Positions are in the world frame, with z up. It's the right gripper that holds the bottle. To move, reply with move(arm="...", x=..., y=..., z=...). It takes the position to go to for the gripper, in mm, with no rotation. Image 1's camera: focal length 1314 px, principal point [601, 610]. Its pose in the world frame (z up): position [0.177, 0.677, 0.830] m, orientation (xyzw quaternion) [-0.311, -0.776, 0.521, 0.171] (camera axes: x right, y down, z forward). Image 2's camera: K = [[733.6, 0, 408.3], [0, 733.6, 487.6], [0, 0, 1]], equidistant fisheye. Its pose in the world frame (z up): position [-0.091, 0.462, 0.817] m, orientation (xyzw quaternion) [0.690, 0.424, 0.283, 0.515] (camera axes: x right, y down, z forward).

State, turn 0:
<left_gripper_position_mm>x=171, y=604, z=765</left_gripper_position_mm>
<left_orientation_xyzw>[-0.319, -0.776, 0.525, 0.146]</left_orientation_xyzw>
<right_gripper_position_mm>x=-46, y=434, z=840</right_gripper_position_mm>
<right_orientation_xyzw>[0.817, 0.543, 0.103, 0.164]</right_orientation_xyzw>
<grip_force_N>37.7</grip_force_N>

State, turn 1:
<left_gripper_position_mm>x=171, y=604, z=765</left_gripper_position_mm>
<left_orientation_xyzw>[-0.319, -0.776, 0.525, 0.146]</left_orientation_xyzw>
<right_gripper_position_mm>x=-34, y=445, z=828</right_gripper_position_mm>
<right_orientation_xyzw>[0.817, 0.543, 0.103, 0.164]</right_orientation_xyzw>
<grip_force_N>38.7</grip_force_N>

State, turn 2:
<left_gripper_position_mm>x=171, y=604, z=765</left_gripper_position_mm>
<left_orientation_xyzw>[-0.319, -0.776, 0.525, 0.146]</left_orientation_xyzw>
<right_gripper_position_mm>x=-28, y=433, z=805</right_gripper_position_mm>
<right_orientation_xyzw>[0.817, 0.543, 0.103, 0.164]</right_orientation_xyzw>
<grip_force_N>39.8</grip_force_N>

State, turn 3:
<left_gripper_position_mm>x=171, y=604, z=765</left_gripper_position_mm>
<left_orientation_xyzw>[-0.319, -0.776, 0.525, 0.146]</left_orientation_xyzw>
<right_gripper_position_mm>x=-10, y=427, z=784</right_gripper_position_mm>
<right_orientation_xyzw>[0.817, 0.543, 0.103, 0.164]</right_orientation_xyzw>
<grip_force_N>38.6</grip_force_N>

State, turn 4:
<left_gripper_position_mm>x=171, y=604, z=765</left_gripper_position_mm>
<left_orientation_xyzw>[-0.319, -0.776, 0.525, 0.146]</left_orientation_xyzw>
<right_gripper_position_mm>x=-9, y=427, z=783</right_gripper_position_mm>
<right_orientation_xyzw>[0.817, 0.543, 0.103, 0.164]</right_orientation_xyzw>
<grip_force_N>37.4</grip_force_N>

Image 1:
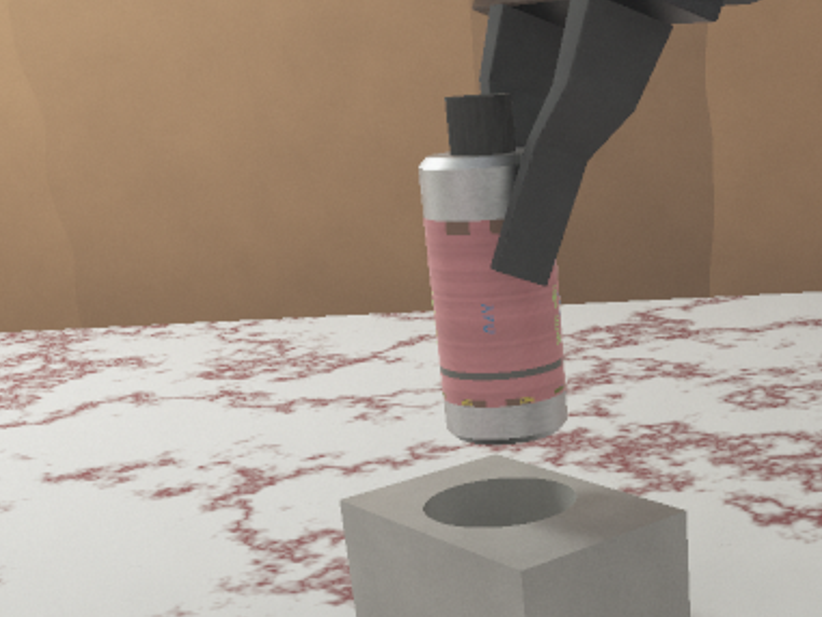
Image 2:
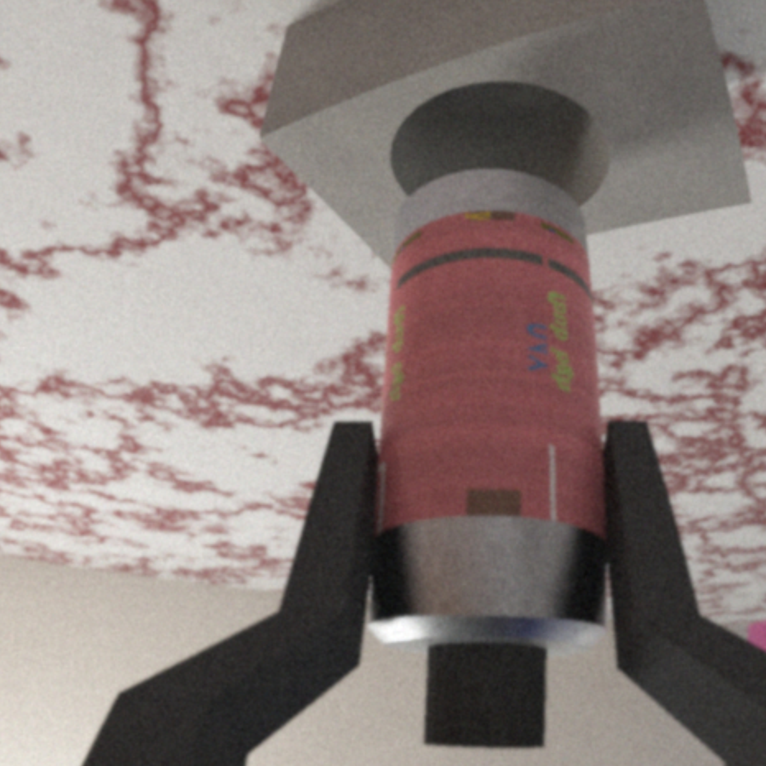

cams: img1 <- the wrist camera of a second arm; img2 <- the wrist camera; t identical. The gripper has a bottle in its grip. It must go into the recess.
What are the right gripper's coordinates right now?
x=-9, y=427, z=783
